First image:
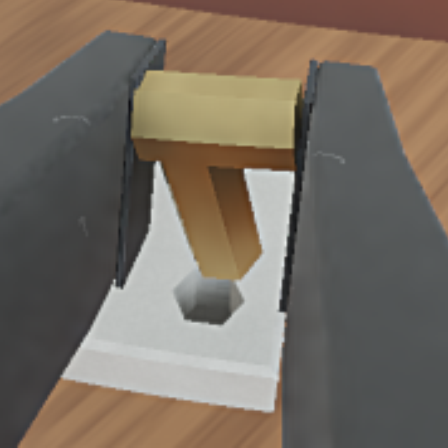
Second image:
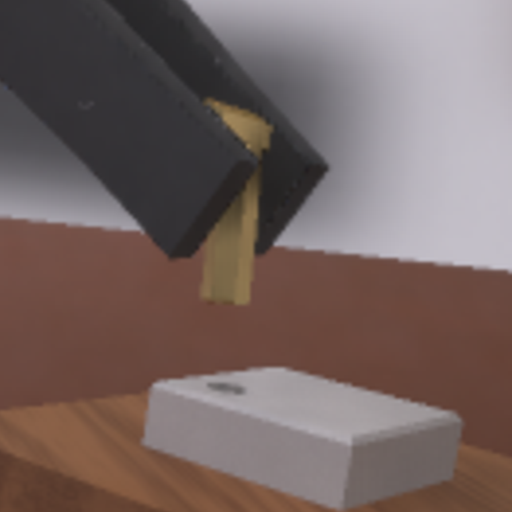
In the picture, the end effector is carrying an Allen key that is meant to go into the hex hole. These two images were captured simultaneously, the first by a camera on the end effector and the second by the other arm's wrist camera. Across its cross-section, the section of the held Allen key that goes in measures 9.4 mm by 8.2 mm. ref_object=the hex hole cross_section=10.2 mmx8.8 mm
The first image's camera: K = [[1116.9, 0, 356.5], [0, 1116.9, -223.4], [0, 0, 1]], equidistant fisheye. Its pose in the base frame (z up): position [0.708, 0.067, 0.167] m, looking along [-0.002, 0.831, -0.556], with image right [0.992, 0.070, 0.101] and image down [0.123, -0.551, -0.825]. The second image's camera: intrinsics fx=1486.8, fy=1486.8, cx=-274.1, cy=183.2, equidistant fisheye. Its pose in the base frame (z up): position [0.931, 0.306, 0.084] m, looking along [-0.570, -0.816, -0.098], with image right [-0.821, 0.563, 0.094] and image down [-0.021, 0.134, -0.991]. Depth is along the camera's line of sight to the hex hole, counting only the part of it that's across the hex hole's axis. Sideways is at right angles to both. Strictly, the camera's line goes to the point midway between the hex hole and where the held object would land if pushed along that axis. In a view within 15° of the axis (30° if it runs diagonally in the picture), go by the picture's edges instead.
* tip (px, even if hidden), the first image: (226, 252)
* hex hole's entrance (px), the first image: (208, 296)
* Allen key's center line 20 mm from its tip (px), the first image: (204, 177)
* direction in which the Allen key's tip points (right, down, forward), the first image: [0.03, 0.76, 0.65]
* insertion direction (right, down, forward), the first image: [-0.10, 0.83, 0.56]
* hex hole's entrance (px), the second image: (229, 388)
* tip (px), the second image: (224, 303)
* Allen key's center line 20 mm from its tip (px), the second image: (234, 199)
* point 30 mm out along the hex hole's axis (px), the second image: (250, 234)
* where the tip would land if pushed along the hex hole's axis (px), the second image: (212, 387)
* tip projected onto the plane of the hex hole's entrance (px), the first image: (225, 312)

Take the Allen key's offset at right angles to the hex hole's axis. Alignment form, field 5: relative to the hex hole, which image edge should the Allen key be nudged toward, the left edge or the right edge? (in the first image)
Left edge

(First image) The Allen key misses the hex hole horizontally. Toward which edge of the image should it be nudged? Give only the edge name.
left

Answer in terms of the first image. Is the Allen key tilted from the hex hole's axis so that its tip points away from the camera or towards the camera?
away

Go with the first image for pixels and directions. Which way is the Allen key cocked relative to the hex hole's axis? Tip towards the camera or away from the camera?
away

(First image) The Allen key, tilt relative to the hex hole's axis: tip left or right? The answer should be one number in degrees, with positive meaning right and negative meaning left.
+8

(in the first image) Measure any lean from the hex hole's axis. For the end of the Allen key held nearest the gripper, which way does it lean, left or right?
left

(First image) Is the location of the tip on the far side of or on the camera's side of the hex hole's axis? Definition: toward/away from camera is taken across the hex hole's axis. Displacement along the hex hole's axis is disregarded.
camera's side

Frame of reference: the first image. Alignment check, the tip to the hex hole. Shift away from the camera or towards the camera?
away
